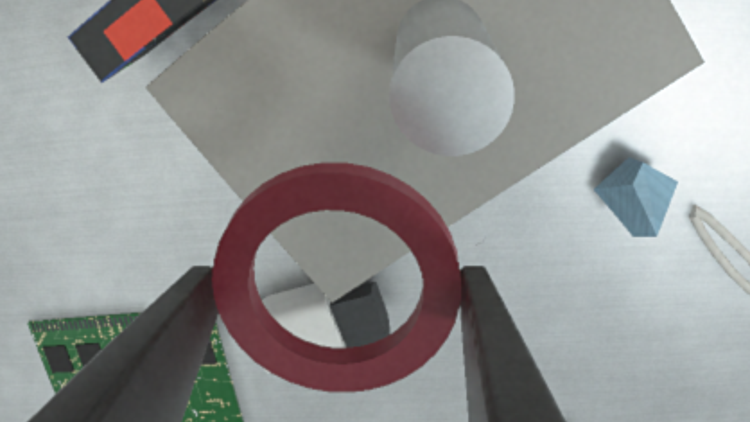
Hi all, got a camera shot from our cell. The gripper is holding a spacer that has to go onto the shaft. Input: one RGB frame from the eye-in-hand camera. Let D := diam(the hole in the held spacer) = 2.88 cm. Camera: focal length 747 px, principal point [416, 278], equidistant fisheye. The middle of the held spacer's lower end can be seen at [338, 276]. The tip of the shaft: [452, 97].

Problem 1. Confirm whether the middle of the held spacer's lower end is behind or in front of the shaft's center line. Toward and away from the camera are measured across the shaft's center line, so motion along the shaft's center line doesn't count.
Behind
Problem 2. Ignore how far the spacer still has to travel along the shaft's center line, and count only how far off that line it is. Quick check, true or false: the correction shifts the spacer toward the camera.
True
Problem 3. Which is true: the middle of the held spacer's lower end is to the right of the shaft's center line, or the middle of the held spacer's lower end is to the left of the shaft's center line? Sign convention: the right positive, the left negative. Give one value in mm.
-17.6
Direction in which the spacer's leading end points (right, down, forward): [0.00, -0.48, 0.88]
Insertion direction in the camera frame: [0.00, -0.48, 0.88]
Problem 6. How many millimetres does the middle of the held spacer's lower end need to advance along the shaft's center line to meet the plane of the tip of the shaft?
Can't tell exactly from nearly end-on: probably 13 to 28 mm. A look from the side would settle it.
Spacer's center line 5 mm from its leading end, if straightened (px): [335, 291]
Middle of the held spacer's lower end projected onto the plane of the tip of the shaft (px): [346, 234]
